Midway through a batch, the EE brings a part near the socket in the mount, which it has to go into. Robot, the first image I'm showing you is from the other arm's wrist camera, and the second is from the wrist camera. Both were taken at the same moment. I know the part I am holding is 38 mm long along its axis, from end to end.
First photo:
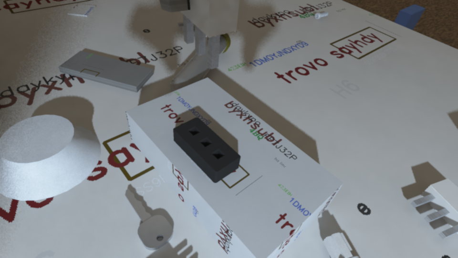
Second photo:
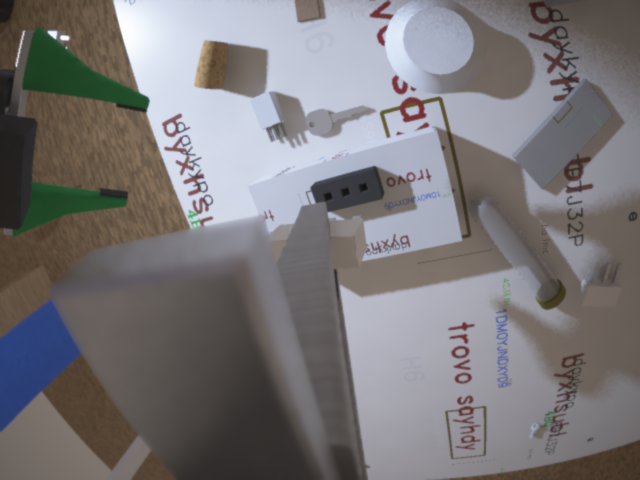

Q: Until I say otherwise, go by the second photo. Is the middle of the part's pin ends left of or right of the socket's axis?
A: Right
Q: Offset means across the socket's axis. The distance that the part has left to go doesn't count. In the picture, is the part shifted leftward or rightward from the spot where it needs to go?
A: It's shifted rightward.
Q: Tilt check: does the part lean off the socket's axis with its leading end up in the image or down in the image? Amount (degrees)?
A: Down, 2°
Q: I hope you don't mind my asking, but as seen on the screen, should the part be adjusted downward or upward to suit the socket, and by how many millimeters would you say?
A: Downward, 4 mm
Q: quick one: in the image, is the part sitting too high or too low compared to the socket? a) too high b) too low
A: a
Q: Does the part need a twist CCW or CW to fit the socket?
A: It needs a 9° twist CCW.
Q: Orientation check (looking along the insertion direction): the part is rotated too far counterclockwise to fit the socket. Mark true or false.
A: False
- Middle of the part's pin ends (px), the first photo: (200, 53)
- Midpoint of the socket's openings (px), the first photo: (205, 142)
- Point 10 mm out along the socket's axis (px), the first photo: (206, 130)
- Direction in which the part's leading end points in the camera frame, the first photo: [-0.08, 0.69, 0.72]
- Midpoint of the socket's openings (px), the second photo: (345, 192)
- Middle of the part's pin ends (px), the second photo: (332, 221)
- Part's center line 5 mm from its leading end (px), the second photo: (330, 224)
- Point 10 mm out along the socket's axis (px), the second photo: (342, 197)
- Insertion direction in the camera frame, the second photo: [0.26, -0.41, 0.88]
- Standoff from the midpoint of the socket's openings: 59 mm
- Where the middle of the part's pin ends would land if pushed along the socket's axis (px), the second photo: (353, 187)
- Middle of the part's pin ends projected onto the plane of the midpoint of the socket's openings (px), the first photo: (197, 137)
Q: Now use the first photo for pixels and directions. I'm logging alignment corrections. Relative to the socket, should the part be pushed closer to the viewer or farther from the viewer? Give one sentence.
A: It should be pushed closer to the viewer.
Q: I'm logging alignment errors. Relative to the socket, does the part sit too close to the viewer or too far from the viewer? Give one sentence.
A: It sits too far from the viewer.
